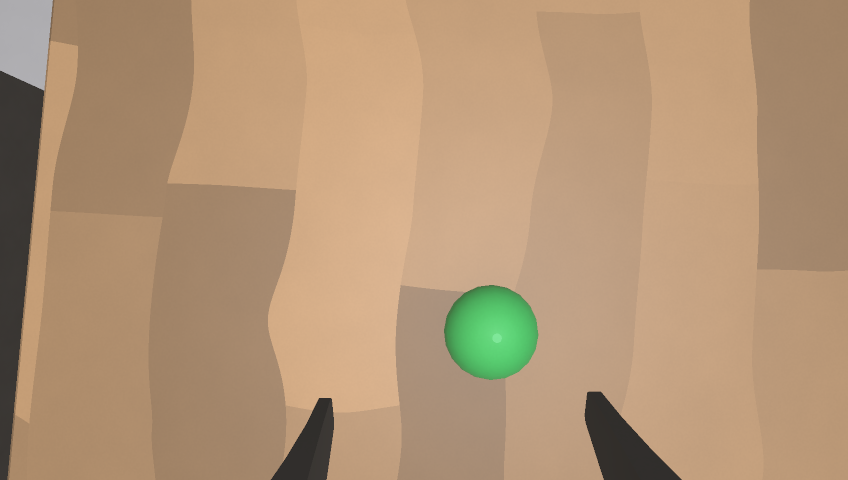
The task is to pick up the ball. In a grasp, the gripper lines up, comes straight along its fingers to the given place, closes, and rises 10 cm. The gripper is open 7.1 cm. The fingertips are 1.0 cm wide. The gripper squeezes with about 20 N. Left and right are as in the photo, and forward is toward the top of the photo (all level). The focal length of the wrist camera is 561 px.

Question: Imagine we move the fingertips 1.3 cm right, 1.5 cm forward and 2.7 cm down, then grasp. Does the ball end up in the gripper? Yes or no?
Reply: Yes
